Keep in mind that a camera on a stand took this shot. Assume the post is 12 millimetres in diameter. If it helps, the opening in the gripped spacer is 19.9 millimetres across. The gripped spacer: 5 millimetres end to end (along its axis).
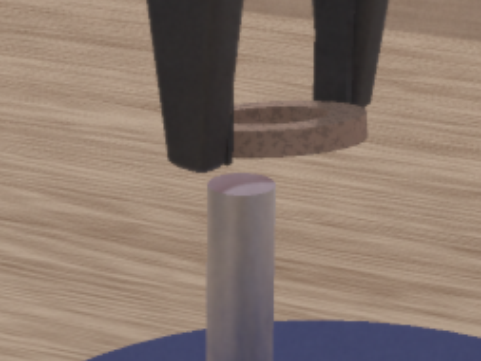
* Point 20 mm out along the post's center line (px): [243, 74]
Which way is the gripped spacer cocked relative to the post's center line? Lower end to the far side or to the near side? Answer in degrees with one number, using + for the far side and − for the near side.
-8
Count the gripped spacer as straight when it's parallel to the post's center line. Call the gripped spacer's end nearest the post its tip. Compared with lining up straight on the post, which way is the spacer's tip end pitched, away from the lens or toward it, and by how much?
Toward the lens, 8°
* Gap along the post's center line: 9 mm
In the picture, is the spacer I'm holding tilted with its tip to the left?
No
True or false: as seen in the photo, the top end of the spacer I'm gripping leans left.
True
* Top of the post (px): [241, 184]
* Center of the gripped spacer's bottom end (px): [273, 141]
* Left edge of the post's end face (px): [207, 183]
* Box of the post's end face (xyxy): [207, 173, 275, 195]
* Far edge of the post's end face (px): [242, 173]
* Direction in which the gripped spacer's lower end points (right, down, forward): [0.04, 0.99, 0.10]
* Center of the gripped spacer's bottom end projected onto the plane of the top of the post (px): [272, 190]
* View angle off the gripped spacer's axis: 80 deg
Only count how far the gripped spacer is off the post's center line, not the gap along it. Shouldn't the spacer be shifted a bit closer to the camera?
No
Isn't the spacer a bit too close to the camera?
Yes
